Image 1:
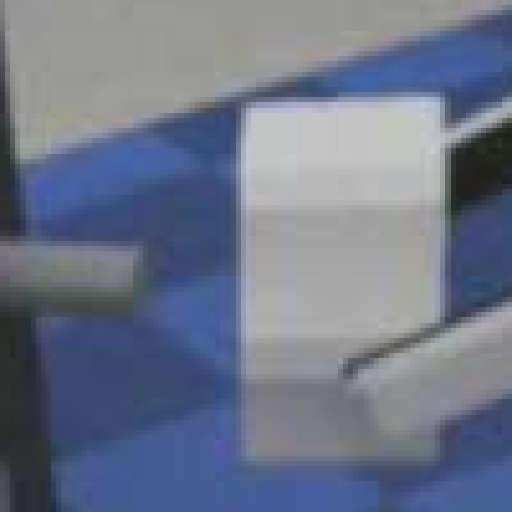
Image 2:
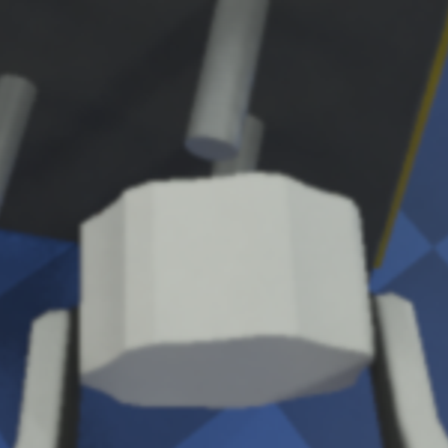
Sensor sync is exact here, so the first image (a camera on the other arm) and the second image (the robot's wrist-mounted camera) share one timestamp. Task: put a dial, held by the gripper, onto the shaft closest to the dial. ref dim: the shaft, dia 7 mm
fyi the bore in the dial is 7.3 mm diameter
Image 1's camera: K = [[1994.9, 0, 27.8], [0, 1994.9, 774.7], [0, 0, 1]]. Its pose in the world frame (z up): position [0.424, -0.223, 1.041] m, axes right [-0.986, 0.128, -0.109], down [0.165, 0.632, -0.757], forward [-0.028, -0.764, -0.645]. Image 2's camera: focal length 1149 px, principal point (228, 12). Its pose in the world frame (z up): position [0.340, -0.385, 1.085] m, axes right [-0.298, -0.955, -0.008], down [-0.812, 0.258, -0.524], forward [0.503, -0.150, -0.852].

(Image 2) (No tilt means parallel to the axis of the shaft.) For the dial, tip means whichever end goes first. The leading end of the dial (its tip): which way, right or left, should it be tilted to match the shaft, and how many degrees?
Right, 13°
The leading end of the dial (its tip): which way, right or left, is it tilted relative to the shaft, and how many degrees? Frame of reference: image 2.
Left, 13°
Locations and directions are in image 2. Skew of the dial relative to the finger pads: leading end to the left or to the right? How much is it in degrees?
0°
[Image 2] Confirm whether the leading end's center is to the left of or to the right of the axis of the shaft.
right
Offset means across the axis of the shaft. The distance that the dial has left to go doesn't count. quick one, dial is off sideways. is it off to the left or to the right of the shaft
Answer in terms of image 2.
to the right
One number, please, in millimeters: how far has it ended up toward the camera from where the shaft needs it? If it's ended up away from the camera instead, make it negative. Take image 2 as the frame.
-1 mm
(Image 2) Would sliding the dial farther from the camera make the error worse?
Yes
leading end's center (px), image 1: (246, 290)
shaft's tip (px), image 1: (141, 286)
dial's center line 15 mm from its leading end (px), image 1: (403, 285)
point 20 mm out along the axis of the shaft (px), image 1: (343, 300)
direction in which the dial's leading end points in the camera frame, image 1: [-0.99, -0.01, 0.16]
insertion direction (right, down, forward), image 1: [-0.93, -0.15, 0.33]
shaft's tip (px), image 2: (211, 148)
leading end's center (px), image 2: (221, 226)
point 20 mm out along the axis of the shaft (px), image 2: (179, 299)
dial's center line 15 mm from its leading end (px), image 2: (226, 348)
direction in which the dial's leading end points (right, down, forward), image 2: [-0.05, -0.86, 0.52]
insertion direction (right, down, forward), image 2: [0.19, -0.84, 0.51]
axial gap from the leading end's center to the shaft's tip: 10 mm
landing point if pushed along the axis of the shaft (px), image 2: (235, 157)
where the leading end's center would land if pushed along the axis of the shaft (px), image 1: (152, 283)
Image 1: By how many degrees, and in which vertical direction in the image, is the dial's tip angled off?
6° down
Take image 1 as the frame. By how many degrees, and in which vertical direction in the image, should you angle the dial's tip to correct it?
6° up
